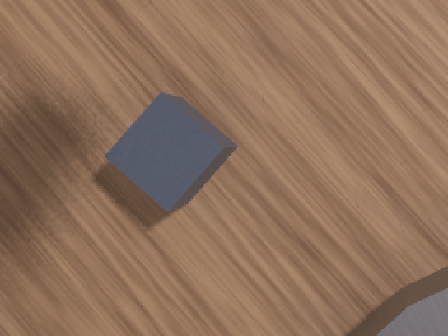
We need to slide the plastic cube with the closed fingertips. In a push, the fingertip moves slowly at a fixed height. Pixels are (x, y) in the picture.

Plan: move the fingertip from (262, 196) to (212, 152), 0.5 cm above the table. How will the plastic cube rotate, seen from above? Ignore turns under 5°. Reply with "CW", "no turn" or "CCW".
CCW
